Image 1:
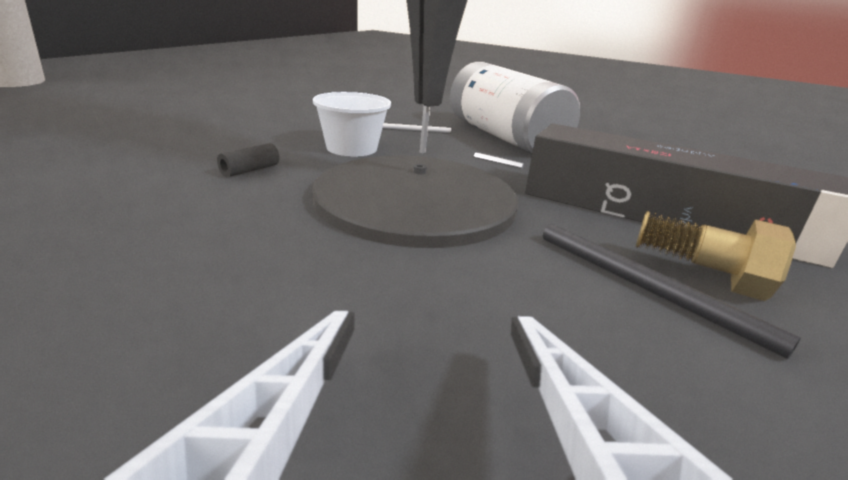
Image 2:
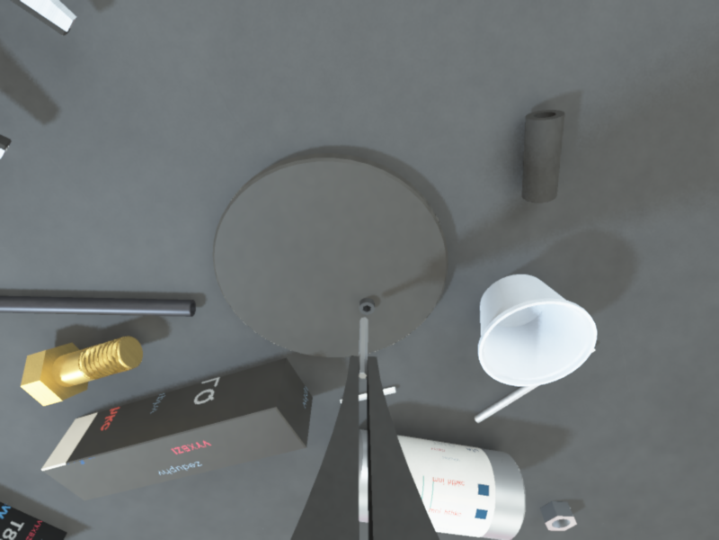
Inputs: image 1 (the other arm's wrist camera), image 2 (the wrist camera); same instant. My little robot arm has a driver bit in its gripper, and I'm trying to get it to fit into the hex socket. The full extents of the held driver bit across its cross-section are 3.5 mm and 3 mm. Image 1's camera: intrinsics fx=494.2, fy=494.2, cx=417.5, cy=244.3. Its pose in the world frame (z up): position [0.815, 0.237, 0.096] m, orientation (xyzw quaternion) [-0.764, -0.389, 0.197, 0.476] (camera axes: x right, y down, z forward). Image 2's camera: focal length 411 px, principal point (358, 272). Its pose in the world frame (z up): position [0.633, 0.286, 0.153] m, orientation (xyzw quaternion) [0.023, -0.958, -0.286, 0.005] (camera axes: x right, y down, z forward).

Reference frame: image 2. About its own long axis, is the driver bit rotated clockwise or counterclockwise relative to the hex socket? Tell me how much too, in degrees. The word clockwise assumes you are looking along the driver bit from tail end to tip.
Unclear from this view: somewhere between 22 degrees clockwise and 15 degrees counterclockwise. A closer look or another angle would help.
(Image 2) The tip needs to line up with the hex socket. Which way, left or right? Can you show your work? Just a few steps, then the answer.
Tip at (364, 319), hex socket at (366, 308)
Gap along the axis ≈ 7.7 mm
Pushed straight in, it lands at (363, 308)
Its miss has a component of 3.0 px left
Scale that way ≈ 2.27 px/mm
Offset = 3.0 / 2.27 = 1.3 mm
So: Right
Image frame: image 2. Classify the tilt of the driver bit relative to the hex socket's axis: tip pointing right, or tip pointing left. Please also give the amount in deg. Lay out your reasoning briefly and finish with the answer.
Tip at (364, 319)
30 mm back along its center line: (362, 372)
If it were straight, that would be at (364, 372)
The difference has a component of 2.0 px left
At about 2.75 px/mm, that's 2.0 / 2.75 = 0.7 mm
Its tail end leans asin(0.7 / 30) = 1° that way, so its tip points right
So: 1 degree right
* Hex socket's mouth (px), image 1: (420, 166)
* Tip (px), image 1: (422, 152)
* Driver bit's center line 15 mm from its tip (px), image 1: (425, 124)
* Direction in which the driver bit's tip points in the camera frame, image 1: [-0.08, 0.87, 0.49]
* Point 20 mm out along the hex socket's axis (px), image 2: (367, 339)
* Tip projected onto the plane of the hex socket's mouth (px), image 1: (421, 166)
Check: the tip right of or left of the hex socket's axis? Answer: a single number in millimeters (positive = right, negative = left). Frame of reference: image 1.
0.8
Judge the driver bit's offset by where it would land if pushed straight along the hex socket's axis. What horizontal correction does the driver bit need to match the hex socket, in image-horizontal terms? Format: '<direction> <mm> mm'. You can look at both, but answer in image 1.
left 0.8 mm
